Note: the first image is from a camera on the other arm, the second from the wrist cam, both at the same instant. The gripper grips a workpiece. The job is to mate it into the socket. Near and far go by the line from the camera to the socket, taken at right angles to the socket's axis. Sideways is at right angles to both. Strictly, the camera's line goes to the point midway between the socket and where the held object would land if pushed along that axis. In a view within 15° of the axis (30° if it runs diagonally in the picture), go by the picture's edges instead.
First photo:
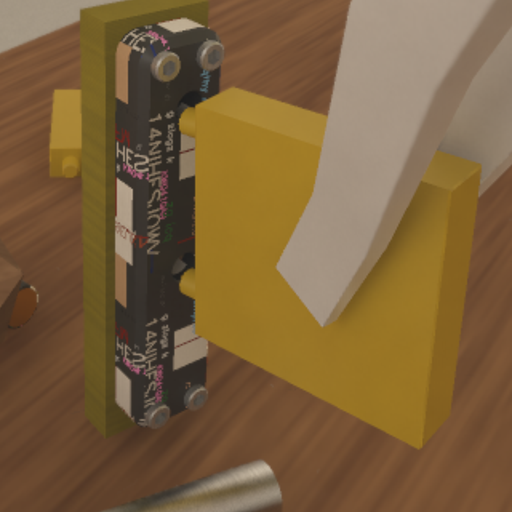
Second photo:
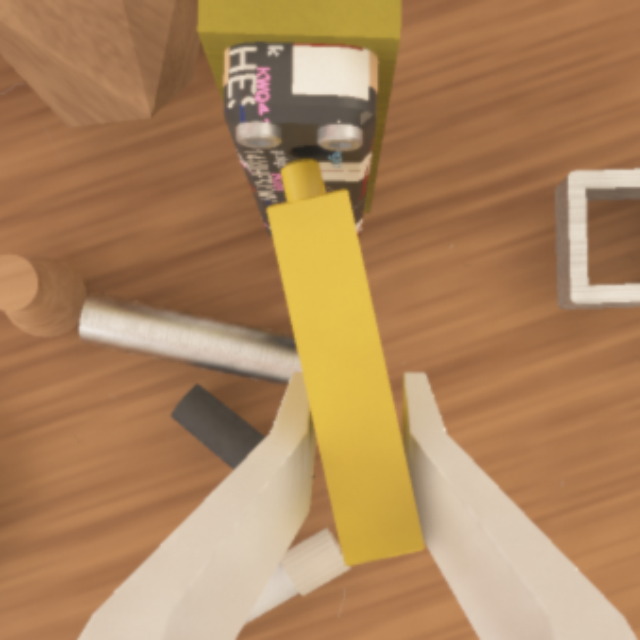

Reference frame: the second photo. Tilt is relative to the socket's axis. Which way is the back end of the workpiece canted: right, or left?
It's canted right.
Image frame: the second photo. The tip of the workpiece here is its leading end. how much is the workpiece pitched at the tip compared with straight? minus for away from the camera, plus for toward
-2°
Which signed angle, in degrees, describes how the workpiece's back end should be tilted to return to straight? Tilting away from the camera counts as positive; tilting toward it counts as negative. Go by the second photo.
+2°
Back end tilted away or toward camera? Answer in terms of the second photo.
toward
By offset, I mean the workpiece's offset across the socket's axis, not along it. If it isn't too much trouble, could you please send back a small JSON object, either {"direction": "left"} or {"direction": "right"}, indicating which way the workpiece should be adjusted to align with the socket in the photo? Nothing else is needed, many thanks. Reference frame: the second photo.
{"direction": "right"}
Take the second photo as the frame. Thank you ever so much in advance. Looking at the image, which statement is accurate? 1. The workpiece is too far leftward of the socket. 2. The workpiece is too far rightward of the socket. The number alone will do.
1
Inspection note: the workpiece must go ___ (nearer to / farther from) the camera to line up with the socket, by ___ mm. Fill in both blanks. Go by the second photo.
Nearer to, 1.9 mm
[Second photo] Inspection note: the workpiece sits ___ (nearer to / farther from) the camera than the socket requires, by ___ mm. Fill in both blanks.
Farther from, 1.9 mm
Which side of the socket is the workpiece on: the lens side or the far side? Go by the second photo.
the far side
